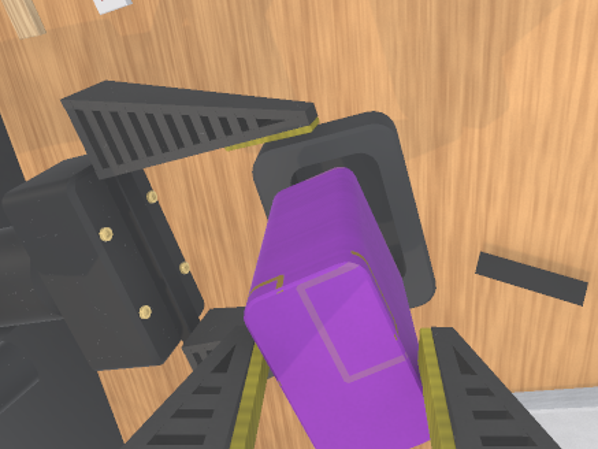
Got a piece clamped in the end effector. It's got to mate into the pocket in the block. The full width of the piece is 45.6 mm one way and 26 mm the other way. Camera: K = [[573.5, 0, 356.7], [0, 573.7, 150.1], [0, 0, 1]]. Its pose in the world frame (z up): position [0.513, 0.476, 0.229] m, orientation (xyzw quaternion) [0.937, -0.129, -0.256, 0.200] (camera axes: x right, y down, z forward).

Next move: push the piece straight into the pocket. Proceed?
Not yet. Tilt the piece's rear end 2° left and 3° away from the camera, pivoting on its leading end. Turn it 8° clockwise, as seen from its rear end. Shift the piece 3.1 mm right. Then slide it straight in.
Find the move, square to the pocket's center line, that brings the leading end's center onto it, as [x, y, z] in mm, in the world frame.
[2.4, -1.7, -1.3]
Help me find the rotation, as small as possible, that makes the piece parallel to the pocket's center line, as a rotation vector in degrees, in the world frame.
[2, -3, -1]
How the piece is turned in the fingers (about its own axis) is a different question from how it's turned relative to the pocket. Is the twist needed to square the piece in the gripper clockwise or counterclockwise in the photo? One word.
clockwise
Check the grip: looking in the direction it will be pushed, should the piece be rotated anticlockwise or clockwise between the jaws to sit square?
It should be rotated clockwise between the jaws.
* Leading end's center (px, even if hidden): (339, 243)
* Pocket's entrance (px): (350, 227)
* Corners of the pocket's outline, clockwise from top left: (285, 171), (374, 148), (410, 280), (328, 299)
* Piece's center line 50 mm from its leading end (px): (343, 342)
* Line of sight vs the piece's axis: 25°
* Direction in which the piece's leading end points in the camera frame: [-0.05, -0.27, 0.96]
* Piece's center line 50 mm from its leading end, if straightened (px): (334, 353)
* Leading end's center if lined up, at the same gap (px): (349, 245)
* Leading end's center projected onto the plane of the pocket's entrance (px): (340, 225)
